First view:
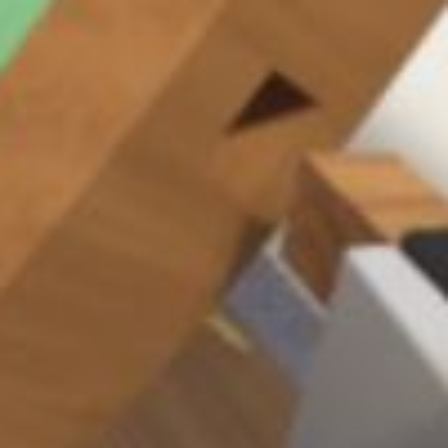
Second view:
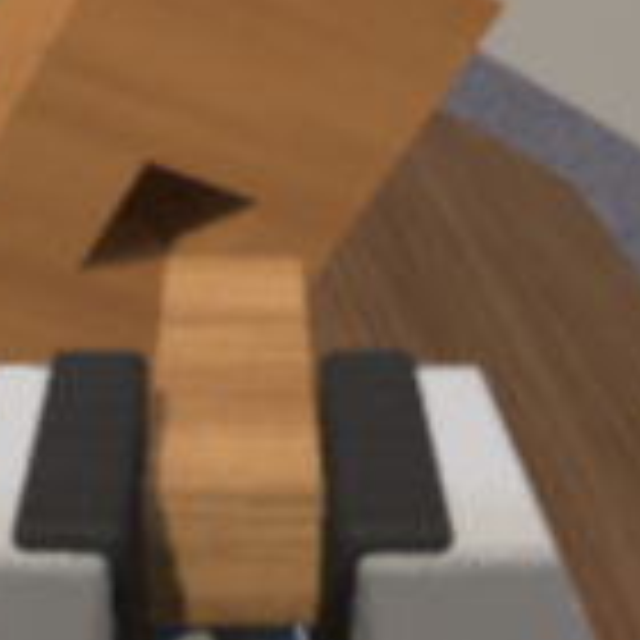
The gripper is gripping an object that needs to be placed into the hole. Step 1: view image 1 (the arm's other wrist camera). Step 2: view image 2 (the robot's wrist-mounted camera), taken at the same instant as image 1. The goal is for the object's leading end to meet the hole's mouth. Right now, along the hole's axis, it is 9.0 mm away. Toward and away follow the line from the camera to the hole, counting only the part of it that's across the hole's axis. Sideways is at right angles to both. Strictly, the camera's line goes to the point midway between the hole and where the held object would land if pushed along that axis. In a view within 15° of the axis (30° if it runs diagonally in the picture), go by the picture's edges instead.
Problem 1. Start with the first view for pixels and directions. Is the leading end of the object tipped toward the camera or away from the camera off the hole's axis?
Away
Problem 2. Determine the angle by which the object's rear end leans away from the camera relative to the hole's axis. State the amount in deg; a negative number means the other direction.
-22
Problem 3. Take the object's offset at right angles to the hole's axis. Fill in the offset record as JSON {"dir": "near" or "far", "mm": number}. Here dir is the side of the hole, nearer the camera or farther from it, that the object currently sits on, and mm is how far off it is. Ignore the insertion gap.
{"dir": "far", "mm": 2.8}
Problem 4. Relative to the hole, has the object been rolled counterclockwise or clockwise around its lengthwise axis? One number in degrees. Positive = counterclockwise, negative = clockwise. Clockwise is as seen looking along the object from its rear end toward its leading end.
+31
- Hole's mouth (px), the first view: (261, 136)
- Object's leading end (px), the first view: (337, 204)
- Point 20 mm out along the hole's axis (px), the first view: (409, 276)
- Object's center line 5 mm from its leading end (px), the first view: (363, 231)
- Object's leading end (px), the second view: (233, 316)
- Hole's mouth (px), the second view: (169, 236)
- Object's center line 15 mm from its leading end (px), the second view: (233, 425)
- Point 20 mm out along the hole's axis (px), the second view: (253, 405)
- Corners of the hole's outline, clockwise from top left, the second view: (146, 159), (261, 202), (190, 306), (76, 271)
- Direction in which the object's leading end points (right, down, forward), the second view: [0.01, -0.38, 0.92]
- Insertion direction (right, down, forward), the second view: [-0.32, -0.54, 0.78]
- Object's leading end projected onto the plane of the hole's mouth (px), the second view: (197, 246)
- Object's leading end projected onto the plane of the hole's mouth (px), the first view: (273, 145)
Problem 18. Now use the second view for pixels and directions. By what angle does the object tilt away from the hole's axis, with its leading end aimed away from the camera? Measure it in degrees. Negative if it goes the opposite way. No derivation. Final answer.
+18
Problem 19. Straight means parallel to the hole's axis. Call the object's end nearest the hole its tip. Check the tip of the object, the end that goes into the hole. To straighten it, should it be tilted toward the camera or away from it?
Toward the camera
